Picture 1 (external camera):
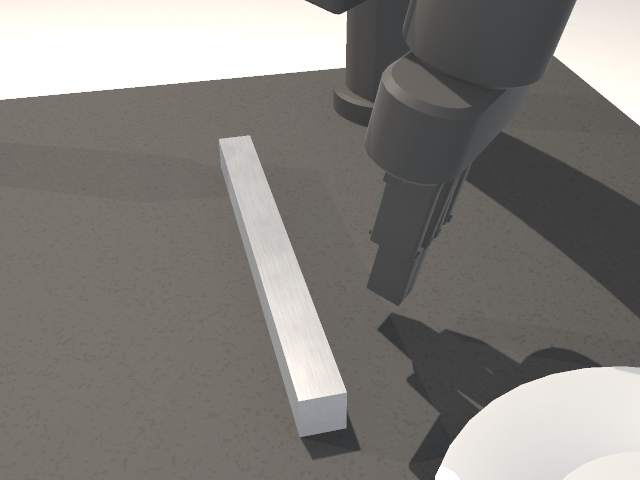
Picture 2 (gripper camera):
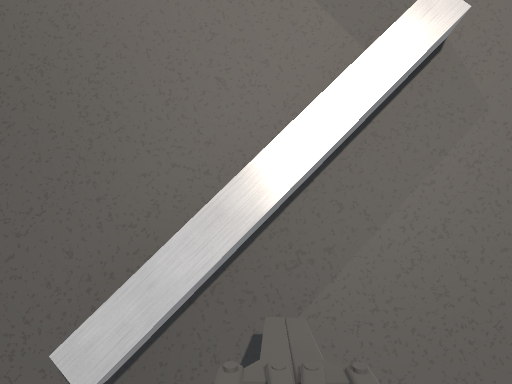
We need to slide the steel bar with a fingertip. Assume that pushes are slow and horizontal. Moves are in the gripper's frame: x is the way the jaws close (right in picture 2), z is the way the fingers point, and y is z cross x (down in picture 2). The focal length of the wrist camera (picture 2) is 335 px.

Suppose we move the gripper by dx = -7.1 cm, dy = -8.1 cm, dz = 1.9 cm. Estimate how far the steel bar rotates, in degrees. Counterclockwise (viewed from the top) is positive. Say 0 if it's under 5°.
-29

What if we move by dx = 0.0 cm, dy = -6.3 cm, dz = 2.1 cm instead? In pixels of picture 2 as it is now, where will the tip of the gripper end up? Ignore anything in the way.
(281, 201)

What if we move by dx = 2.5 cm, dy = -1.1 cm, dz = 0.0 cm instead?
(340, 316)
